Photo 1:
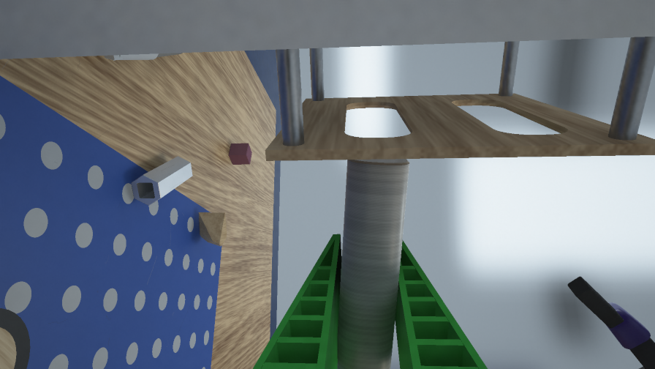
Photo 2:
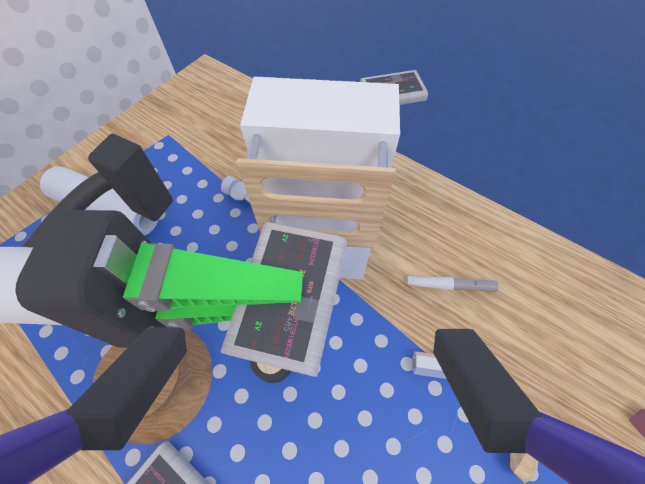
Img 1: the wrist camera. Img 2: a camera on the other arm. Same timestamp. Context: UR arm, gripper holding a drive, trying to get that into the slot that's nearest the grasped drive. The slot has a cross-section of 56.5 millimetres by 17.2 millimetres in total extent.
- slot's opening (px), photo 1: (373, 123)
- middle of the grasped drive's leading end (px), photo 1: (375, 148)
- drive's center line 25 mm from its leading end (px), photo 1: (369, 227)
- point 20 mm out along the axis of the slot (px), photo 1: (373, 184)
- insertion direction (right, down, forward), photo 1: [-0.03, -0.93, -0.36]
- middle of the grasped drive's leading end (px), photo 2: (305, 233)
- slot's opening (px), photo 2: (314, 225)
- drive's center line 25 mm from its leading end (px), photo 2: (295, 270)
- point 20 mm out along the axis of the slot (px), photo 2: (311, 253)
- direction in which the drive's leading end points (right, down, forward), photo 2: [0.23, -0.89, 0.39]
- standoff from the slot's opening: 6.6 mm
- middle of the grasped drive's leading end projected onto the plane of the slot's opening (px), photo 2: (306, 225)
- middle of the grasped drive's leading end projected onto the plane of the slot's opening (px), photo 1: (375, 127)
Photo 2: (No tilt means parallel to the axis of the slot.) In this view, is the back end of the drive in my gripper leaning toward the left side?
Yes
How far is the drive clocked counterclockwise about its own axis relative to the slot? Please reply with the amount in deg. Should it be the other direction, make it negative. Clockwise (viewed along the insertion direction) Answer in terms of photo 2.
1
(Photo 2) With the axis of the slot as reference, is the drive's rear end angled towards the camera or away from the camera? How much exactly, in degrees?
5° away
